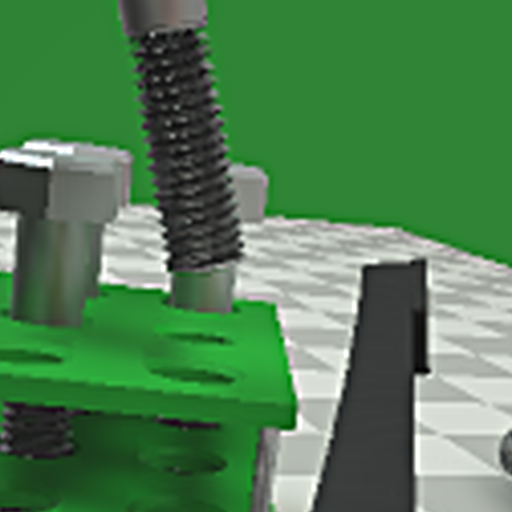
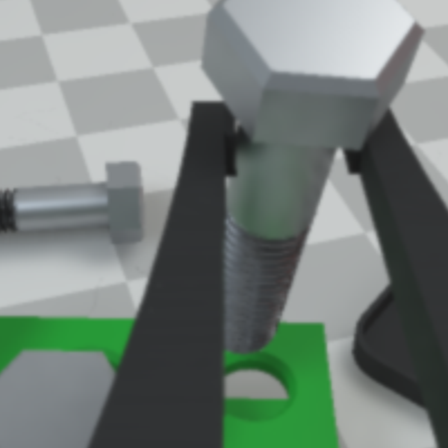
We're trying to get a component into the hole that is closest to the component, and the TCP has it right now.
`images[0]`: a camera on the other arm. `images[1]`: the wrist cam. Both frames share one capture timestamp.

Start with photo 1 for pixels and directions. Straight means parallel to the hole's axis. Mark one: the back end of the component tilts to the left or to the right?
left
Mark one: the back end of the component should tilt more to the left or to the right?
right
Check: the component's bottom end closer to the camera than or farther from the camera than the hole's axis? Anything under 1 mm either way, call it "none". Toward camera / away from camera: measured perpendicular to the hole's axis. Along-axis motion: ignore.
Farther
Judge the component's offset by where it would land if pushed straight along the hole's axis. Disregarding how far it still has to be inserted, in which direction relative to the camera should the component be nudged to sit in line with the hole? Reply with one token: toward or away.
toward
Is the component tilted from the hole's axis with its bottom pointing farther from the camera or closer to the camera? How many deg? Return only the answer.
4° farther
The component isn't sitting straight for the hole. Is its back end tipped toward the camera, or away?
Toward
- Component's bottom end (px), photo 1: [207, 265]
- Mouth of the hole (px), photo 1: [193, 370]
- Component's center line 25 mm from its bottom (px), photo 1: [189, 161]
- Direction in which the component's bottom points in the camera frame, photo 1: [0.13, 0.94, 0.31]
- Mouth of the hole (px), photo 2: [251, 384]
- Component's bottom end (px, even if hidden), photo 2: [240, 321]
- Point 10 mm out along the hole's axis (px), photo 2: [253, 360]
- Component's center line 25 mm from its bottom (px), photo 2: [252, 273]
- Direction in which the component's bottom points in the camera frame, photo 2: [-0.08, 0.59, 0.81]
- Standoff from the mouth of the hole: 25.0 mm
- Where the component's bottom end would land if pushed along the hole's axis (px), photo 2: [236, 383]
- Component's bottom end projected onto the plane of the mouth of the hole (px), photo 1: [195, 366]
